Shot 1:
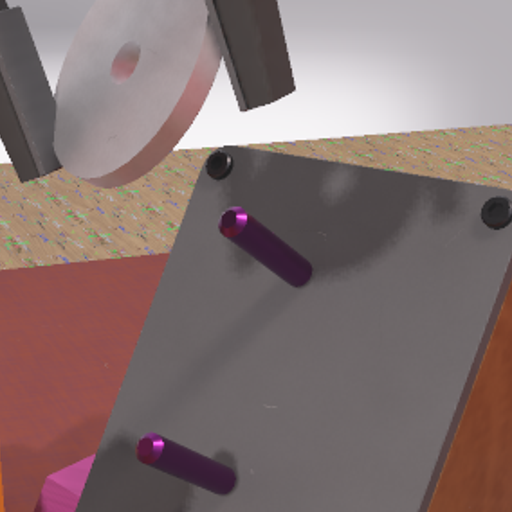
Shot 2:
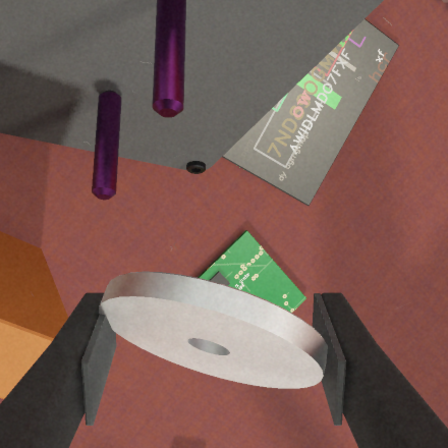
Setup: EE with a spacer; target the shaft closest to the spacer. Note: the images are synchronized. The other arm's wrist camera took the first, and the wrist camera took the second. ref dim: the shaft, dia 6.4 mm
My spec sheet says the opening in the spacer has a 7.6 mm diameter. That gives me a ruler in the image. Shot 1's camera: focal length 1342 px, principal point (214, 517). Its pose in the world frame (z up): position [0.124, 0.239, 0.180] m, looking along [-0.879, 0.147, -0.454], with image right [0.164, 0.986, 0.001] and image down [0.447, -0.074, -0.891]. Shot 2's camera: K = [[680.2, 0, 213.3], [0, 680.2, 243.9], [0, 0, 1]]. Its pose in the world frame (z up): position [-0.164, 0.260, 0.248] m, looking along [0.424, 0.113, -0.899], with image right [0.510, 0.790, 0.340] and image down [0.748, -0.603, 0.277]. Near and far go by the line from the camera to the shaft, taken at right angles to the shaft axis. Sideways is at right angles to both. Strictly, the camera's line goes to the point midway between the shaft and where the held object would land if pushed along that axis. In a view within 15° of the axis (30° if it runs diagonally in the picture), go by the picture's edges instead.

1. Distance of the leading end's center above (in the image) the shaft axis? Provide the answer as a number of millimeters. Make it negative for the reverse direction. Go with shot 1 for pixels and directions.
+10.4

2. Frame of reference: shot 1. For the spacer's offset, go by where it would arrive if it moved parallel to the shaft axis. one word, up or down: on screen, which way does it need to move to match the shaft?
down

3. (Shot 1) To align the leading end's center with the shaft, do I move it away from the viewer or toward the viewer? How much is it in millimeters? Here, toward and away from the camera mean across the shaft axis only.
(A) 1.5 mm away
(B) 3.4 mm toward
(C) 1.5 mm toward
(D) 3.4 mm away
D

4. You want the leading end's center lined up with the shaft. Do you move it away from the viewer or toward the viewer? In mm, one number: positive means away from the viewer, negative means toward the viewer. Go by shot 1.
+3.4

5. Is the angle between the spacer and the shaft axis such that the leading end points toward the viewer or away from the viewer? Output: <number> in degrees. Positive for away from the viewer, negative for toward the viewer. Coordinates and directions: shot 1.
-15

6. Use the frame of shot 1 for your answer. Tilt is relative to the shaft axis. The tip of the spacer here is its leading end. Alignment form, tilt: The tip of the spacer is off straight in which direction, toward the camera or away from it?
The tip is off straight by 15° toward the camera.
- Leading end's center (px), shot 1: (145, 74)
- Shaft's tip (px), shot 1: (228, 219)
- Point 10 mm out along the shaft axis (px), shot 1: (202, 198)
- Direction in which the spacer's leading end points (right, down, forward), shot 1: [0.73, 0.24, 0.64]
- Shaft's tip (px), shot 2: (167, 113)
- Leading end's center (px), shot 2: (215, 323)
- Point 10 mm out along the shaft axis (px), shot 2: (166, 157)
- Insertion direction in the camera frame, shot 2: [0.01, -0.94, 0.33]
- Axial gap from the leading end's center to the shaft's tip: 44.2 mm
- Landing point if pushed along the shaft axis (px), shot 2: (217, 101)
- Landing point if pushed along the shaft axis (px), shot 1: (273, 184)

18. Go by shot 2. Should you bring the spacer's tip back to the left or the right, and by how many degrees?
The left, 16°

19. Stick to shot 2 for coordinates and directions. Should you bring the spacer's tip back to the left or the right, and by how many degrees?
The left, 16°

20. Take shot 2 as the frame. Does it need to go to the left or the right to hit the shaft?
left

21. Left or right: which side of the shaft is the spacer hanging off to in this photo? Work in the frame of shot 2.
right
